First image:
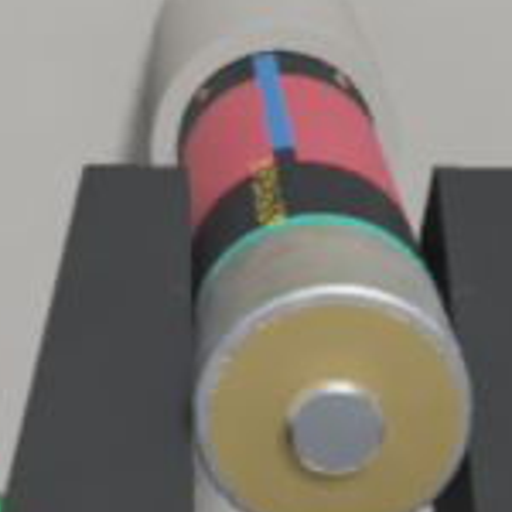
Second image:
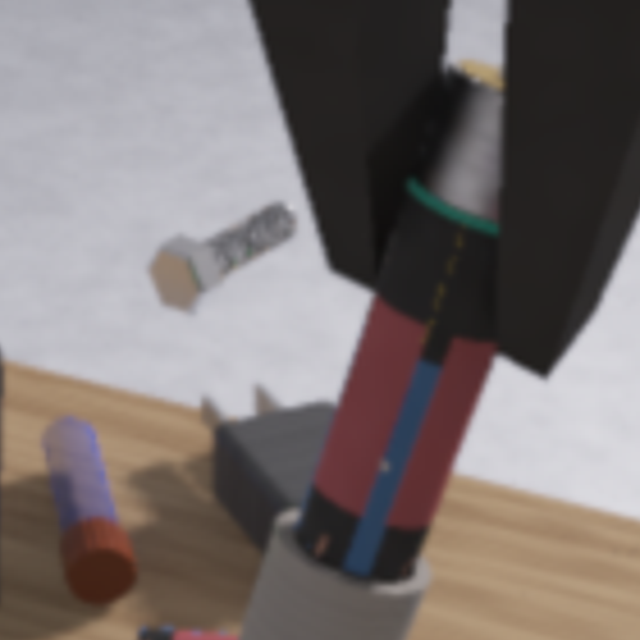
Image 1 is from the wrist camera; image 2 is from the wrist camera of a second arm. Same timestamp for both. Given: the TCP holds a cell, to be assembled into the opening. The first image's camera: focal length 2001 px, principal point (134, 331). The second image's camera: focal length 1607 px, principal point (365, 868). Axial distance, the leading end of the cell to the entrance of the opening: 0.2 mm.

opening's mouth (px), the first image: (276, 148)
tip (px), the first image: (276, 147)
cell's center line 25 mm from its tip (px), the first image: (299, 258)
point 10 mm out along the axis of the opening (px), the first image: (284, 187)
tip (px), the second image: (355, 548)
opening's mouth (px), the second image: (354, 549)
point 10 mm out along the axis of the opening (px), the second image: (383, 468)
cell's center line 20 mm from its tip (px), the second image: (415, 381)
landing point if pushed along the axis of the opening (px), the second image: (354, 549)
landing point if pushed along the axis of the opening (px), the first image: (276, 146)
